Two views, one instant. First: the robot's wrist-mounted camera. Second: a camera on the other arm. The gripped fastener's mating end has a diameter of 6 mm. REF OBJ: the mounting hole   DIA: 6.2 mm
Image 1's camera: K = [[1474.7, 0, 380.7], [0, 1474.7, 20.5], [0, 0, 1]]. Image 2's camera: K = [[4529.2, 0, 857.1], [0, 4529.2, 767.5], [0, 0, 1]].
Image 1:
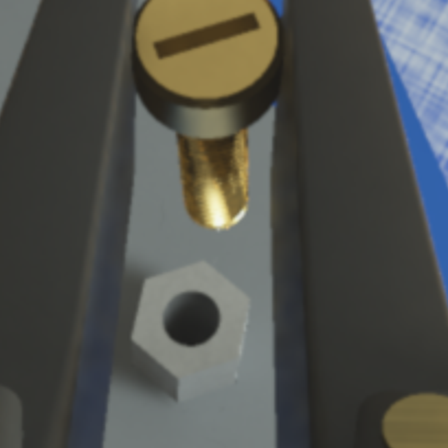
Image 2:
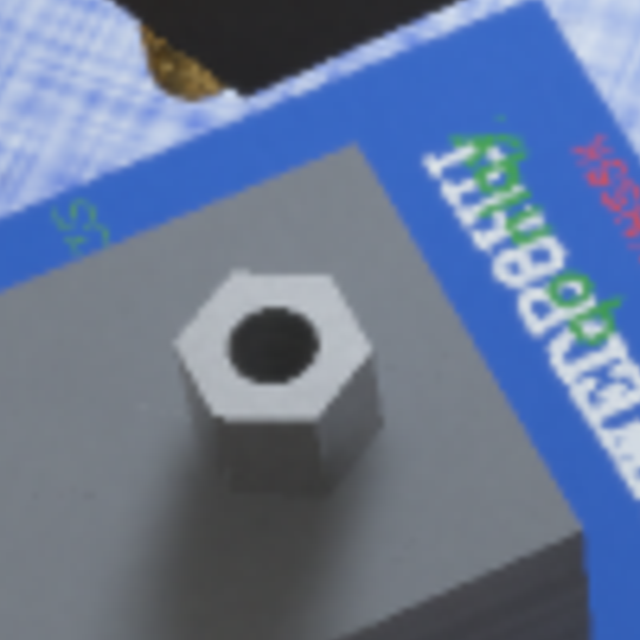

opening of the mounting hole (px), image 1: [191, 318]
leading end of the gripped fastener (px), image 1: [215, 200]
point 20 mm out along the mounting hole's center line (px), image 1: [193, 253]
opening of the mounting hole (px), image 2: [273, 346]
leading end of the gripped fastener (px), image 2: [194, 64]
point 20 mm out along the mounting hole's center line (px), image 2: [240, 172]
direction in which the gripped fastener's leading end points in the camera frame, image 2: [-0.02, 0.43, 0.90]
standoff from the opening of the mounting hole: 29 mm
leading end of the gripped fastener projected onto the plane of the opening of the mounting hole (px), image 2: [246, 326]
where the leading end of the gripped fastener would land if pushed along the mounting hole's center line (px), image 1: [208, 303]
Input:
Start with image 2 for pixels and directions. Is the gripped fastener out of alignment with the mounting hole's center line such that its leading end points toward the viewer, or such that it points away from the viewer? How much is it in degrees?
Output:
Hard to tell from this view: somewhere between 4 degrees toward and 26 degrees away. I'd look again from closer, or from another side.
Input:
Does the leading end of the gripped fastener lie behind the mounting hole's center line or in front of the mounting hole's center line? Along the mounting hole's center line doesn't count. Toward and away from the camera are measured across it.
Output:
behind
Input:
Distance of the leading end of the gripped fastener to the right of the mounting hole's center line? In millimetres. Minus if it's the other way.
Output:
-2
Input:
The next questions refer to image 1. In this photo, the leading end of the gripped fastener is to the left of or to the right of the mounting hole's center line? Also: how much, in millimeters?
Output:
right, 2 mm
